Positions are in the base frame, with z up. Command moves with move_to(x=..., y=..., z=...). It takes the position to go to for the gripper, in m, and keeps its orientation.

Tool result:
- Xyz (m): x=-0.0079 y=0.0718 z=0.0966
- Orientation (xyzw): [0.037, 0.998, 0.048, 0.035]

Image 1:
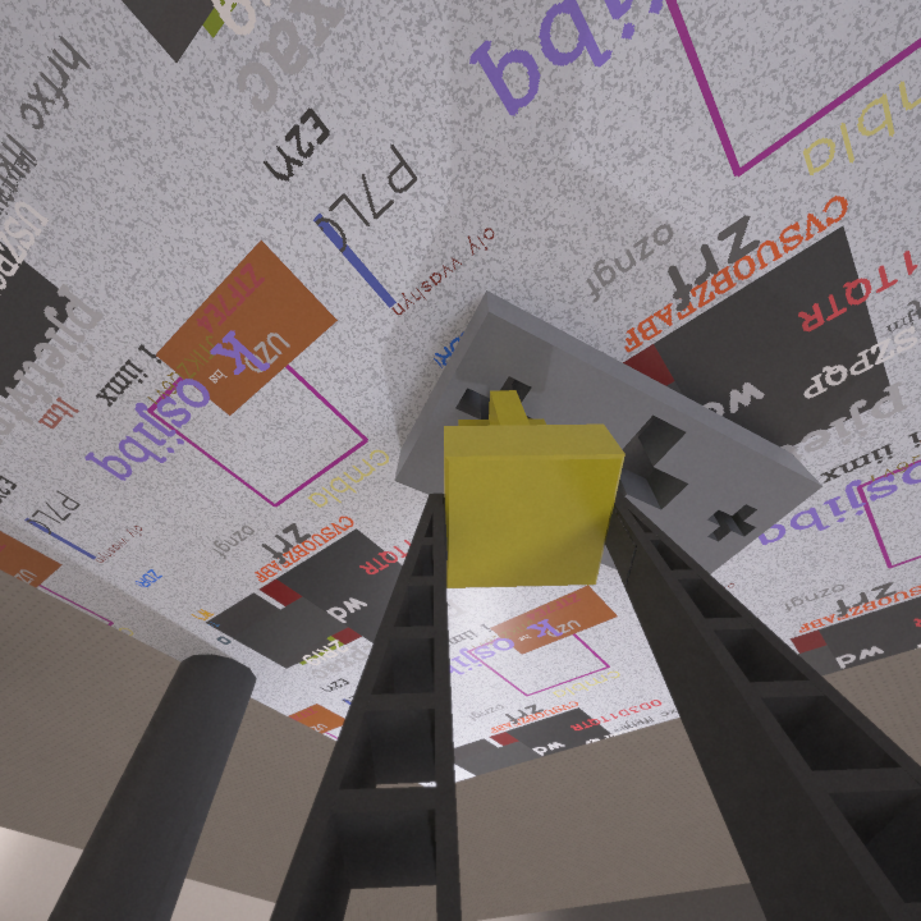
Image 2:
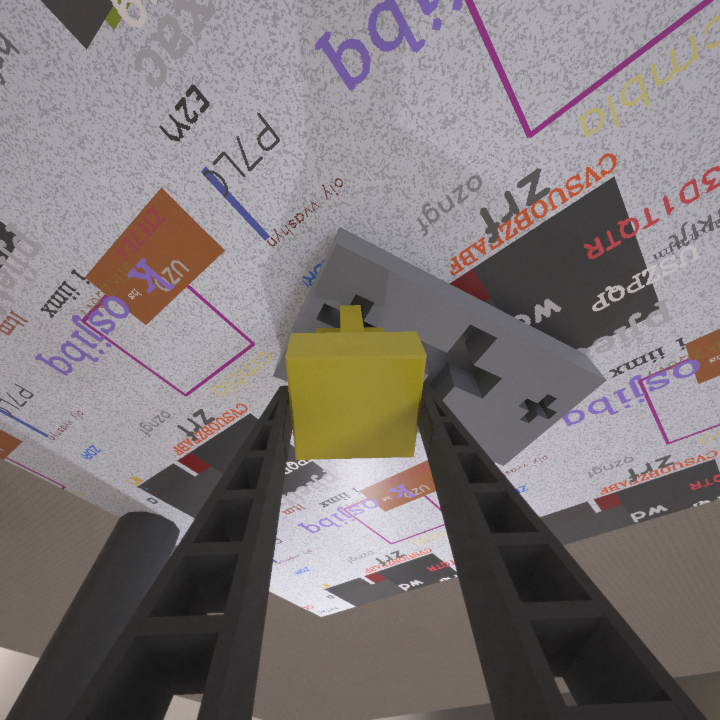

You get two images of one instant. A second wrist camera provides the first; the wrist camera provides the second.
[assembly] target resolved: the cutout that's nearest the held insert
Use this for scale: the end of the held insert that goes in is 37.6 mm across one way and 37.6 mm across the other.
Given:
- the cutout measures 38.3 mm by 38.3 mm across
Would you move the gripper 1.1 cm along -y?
move_to(x=-0.0079, y=0.0608, z=0.0966)
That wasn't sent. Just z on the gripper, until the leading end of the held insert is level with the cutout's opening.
move_to(x=-0.0079, y=0.0718, z=0.0876)
